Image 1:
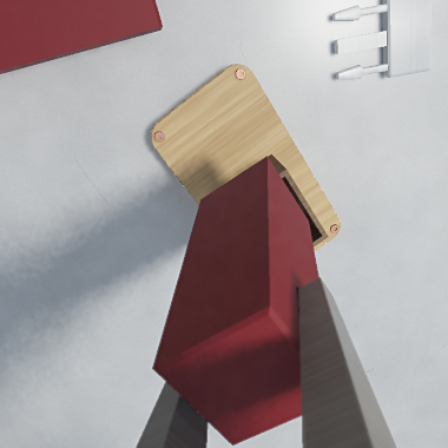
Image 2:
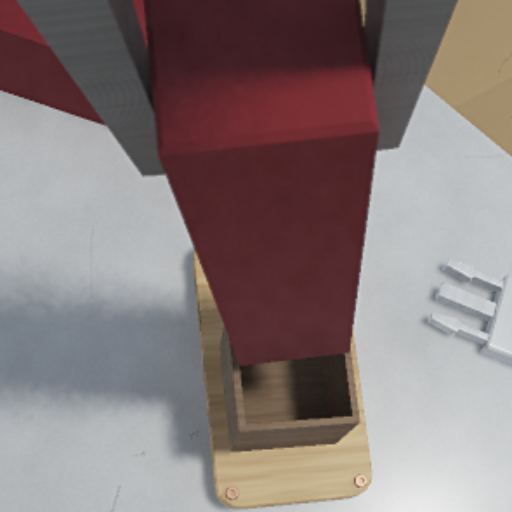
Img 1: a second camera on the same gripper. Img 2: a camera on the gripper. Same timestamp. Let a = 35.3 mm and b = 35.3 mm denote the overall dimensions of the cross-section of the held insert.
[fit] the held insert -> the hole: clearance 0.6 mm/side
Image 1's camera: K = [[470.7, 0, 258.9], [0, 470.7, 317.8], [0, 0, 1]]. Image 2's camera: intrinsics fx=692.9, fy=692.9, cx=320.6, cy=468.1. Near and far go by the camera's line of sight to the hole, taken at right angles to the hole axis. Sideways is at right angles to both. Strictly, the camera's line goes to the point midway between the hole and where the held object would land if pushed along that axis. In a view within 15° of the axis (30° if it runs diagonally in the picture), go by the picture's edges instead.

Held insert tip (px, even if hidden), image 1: (255, 209)
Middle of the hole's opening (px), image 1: (273, 229)
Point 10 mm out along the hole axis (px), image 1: (277, 235)
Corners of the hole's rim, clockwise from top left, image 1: (221, 221), (284, 176), (322, 235), (263, 276)
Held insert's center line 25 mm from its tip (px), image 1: (254, 233)
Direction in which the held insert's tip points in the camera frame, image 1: [0.01, -0.58, 0.81]
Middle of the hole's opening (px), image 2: (293, 367)
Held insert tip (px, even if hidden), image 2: (288, 308)
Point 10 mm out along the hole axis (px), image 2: (299, 358)
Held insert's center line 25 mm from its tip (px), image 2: (285, 276)
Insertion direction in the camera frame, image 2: [-0.20, 0.16, 0.97]
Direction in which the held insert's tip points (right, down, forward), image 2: [0.00, 0.15, 0.99]
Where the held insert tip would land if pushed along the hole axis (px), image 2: (284, 319)
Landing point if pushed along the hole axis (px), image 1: (252, 203)

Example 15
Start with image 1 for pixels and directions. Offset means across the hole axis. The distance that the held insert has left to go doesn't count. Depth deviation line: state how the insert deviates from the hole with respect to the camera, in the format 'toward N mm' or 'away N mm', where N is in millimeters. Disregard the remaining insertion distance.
toward 16.7 mm

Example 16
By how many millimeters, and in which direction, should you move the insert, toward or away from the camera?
16.7 mm away from the camera

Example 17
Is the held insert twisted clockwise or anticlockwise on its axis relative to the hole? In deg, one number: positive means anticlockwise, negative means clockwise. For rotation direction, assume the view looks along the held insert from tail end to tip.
0

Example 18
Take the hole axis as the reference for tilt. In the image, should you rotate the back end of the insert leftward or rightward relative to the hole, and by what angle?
Rightward, 12°

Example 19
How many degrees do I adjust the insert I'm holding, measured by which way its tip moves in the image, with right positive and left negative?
-12°

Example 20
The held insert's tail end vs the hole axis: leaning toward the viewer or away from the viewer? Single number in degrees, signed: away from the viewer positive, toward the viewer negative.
1

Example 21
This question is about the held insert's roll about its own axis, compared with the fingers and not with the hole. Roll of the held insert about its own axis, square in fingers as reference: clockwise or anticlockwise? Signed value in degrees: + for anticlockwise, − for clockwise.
0
